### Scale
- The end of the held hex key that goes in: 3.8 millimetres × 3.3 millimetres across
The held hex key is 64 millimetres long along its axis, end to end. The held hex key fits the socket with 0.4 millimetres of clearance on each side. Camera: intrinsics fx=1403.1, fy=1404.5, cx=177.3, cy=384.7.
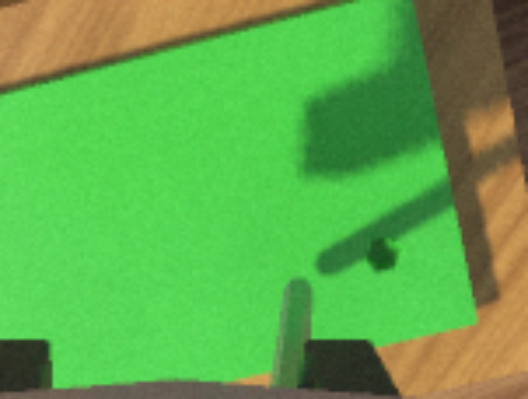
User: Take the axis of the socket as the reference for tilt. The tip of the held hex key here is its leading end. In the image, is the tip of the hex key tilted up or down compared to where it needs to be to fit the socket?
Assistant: down
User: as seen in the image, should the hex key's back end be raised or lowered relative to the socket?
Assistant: it should be lowered.
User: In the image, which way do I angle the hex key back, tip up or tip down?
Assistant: Tip up
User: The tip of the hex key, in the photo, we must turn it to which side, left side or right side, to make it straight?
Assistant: left
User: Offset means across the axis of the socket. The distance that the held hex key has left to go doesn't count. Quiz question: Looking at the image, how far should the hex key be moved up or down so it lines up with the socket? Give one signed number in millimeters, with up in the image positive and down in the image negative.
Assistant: +3 mm
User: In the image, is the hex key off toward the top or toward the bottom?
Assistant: Bottom
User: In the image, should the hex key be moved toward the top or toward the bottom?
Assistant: Top
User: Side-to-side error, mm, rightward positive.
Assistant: -11 mm
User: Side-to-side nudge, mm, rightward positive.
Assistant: 11 mm
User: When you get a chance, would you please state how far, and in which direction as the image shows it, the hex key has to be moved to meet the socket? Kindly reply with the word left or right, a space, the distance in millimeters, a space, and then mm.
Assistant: right 11 mm
